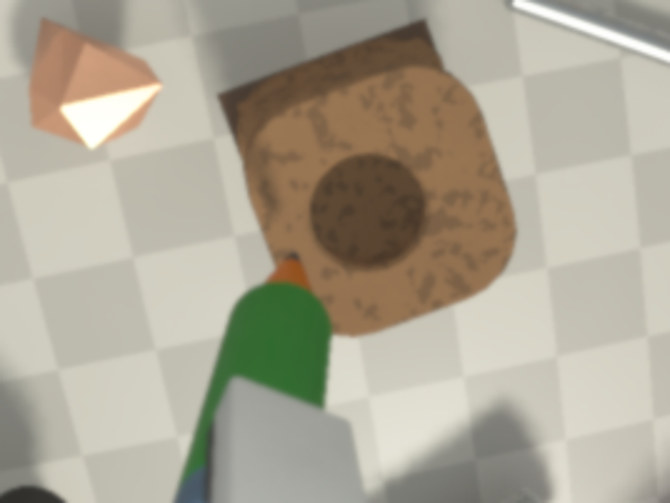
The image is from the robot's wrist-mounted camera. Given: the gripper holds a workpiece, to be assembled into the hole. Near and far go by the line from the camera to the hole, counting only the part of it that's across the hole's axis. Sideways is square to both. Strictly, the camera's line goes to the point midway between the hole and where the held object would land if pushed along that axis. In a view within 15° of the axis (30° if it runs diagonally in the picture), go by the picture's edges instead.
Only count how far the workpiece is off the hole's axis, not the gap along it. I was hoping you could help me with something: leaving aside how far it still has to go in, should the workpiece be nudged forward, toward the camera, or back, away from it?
forward

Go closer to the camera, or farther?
Closer.

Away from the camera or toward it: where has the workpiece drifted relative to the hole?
Away from it

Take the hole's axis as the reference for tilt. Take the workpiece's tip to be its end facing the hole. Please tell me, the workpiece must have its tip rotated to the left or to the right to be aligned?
To the left.

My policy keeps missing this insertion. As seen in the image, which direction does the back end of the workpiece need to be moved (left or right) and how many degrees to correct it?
Right, 7 degrees

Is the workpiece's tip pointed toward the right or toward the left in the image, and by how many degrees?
Toward the right, 7°

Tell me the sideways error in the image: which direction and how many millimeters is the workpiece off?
Left, 17.0 mm
